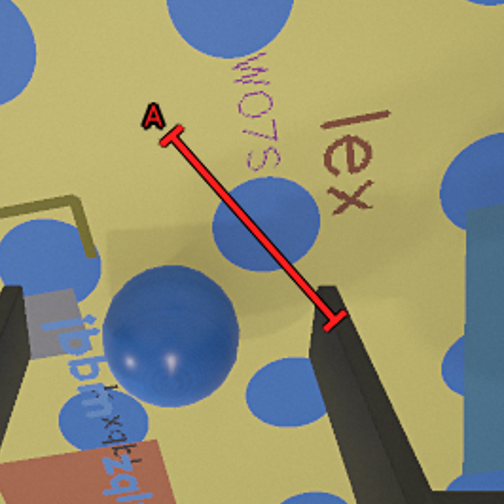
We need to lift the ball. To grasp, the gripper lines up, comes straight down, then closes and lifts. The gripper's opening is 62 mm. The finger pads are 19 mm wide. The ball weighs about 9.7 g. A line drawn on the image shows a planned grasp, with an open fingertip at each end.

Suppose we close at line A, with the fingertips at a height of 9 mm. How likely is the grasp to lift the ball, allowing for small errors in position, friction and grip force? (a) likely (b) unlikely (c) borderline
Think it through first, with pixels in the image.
Open fingertips: (171, 135) and (335, 320)
Way in: clear.
Between the pads: nothing. They close 4 mm to the side of it.
Answer: b
